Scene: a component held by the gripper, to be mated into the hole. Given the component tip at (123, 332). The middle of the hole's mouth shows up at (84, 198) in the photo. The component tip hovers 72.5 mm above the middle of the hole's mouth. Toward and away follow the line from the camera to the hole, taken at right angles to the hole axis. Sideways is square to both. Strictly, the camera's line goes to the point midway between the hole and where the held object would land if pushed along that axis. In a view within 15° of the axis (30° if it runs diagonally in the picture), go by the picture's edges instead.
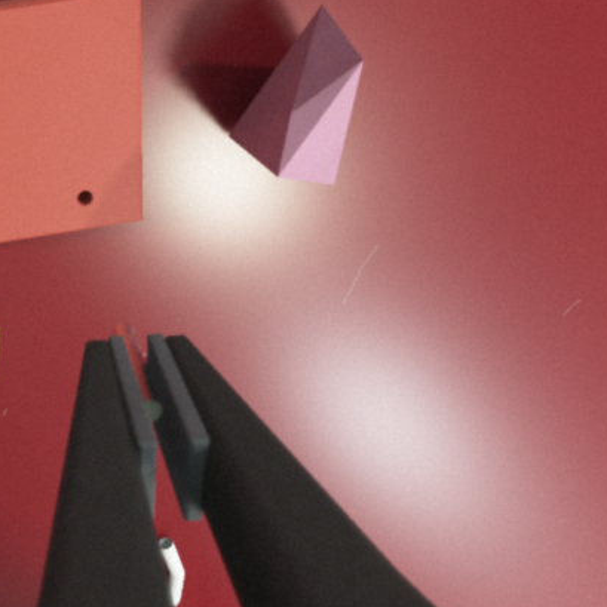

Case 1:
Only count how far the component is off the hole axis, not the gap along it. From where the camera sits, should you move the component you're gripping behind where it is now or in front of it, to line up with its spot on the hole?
Behind
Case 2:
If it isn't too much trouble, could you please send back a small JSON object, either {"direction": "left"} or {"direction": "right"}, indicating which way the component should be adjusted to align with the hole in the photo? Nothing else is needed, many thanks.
{"direction": "right"}
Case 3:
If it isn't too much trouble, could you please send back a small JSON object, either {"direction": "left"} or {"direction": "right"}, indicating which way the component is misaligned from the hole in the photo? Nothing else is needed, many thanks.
{"direction": "left"}
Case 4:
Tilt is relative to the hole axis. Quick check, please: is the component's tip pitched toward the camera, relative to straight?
No
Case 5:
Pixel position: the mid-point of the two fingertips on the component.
(134, 368)
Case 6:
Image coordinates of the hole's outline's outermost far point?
(87, 204)
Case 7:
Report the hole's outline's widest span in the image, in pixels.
16 px
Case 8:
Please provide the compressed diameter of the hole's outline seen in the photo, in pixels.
14 px
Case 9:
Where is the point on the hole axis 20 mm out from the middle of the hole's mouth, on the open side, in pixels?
(98, 227)
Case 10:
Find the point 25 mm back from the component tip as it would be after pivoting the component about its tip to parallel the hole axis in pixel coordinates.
(157, 419)
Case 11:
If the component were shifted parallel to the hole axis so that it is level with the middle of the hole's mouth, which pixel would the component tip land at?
(66, 191)
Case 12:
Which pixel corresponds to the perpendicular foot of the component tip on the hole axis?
(149, 340)
